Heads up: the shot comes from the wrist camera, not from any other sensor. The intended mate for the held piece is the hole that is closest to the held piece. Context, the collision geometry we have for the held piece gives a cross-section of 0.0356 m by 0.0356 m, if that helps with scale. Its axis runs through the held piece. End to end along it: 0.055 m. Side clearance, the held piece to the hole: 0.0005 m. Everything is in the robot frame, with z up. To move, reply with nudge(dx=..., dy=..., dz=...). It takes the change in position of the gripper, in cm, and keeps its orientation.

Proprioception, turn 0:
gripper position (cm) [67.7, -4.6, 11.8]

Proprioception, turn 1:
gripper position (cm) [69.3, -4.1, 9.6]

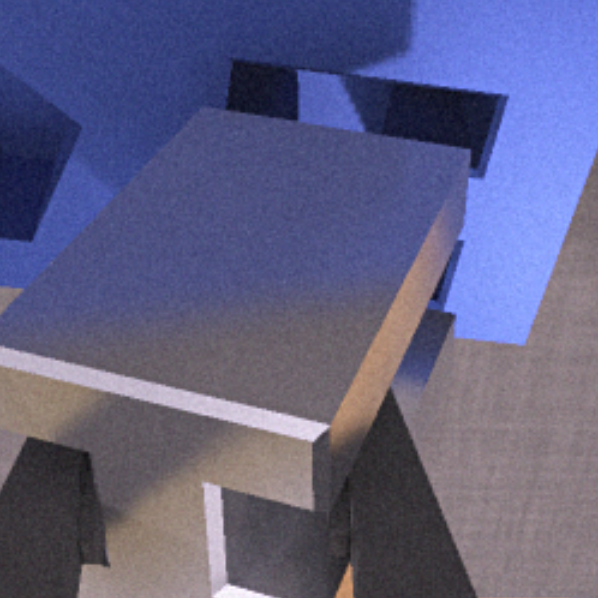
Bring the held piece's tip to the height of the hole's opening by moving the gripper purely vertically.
nudge(dx=0.0, dy=0.0, dz=-1.2)
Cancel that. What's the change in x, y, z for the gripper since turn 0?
[1.6, 0.5, -2.2]
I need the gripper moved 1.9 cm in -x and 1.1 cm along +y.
nudge(dx=-1.9, dy=1.1, dz=0.0)
